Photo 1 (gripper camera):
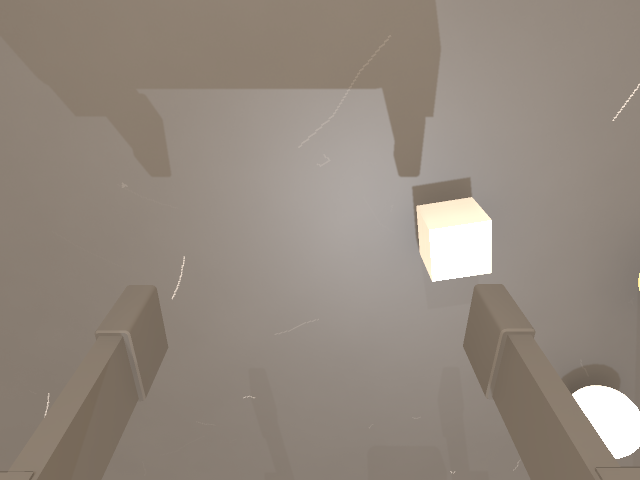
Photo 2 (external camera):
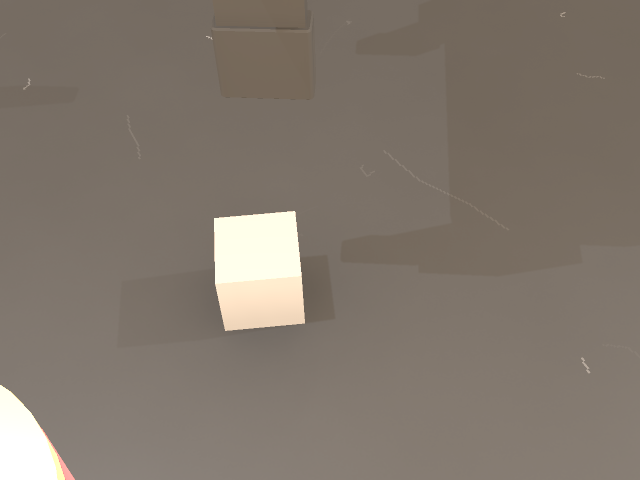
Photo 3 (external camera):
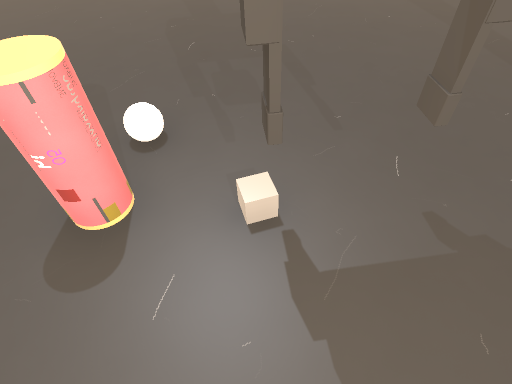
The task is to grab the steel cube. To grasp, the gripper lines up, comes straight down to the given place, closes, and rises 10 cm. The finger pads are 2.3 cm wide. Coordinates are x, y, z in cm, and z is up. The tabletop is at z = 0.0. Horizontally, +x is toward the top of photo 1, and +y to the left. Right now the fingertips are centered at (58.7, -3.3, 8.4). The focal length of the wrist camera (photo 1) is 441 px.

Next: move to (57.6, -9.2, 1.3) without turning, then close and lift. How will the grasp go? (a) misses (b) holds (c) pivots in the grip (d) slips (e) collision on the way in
b

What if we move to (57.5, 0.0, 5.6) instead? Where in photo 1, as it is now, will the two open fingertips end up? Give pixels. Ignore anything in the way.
(102, 301) and (355, 300)

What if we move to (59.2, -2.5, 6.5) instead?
(151, 274) and (429, 273)

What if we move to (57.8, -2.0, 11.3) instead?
(84, 413) and (445, 411)

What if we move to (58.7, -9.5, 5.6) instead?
(349, 272) and (607, 271)
